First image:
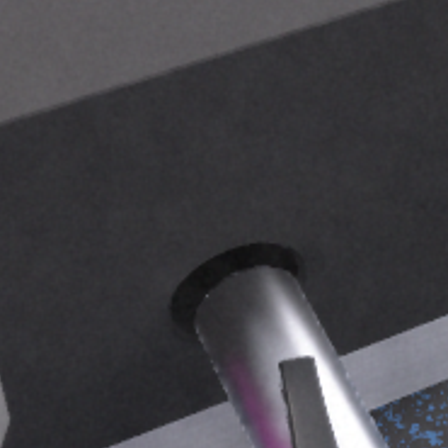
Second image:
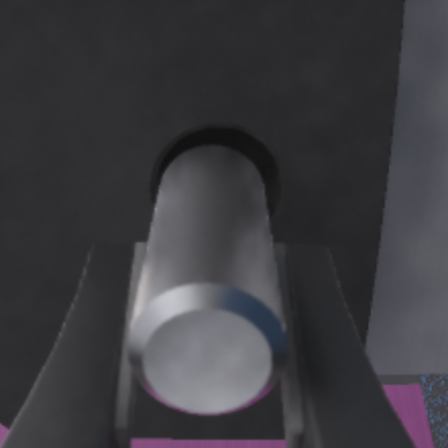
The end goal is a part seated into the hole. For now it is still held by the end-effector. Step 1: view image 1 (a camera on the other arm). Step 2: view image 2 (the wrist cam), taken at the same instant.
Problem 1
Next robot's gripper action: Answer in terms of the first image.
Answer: It's lined up and straight, so guide it straight in.
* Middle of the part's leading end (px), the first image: (242, 297)
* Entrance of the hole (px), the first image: (237, 296)
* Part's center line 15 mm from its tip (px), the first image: (278, 366)
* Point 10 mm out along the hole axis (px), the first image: (260, 341)
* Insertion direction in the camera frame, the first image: [-0.44, -0.78, 0.44]
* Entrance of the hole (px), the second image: (219, 189)
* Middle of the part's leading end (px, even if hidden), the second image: (212, 190)
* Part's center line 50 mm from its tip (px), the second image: (207, 351)
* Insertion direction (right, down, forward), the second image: [-0.01, -0.47, 0.88]
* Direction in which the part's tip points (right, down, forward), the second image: [0.00, -0.47, 0.88]
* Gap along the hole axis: 2 mm
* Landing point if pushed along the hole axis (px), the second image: (212, 187)
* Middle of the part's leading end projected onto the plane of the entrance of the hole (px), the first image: (238, 290)
